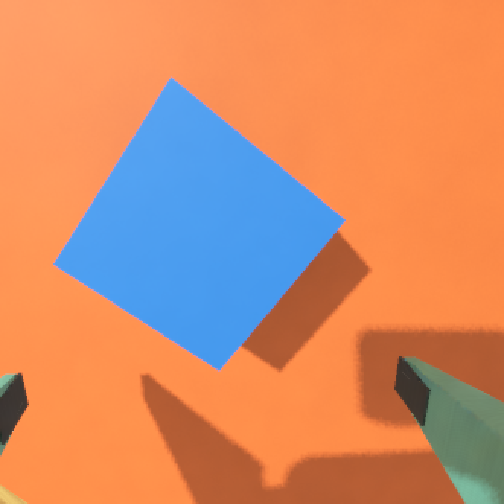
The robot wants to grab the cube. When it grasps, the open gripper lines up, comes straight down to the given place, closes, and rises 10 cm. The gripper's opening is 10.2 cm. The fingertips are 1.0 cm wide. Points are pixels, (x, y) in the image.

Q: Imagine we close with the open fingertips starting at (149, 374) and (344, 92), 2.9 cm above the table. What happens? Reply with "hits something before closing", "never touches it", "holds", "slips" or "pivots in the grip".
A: holds
